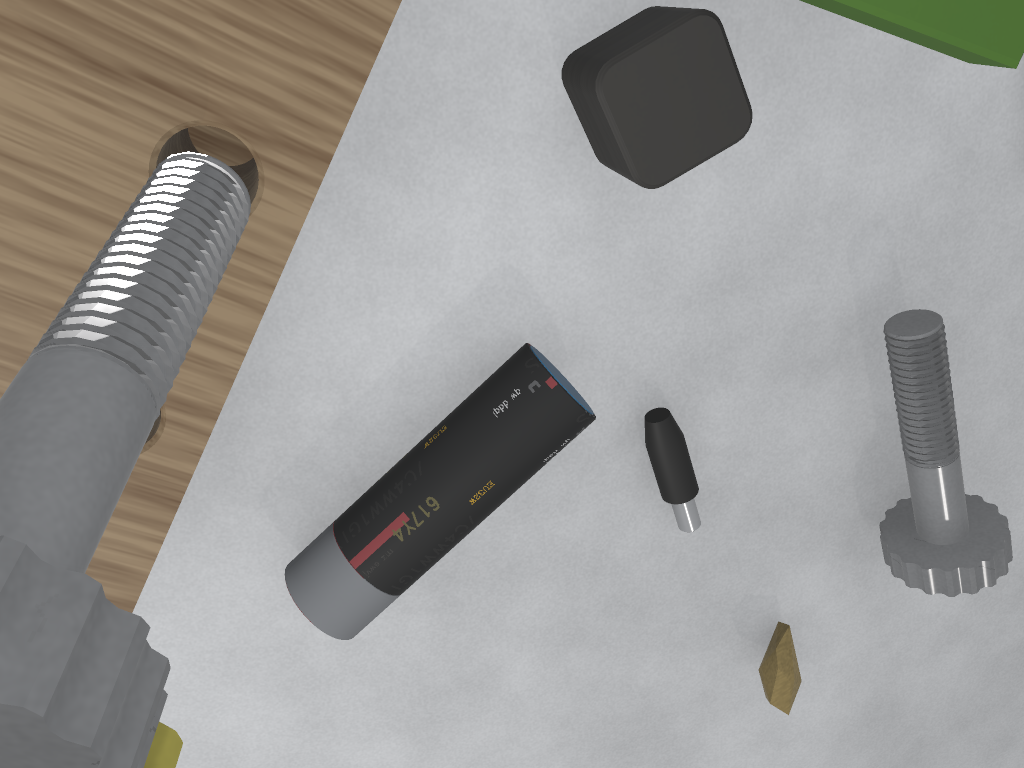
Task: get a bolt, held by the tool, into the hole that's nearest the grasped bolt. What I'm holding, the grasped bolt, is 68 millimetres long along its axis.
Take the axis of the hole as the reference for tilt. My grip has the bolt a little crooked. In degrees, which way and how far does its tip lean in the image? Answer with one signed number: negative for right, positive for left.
-14°

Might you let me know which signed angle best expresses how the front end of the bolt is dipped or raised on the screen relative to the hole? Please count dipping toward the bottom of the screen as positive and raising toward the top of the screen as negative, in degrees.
-17°

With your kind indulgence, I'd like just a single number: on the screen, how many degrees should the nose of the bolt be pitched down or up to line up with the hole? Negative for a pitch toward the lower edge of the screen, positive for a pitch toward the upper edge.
-17°
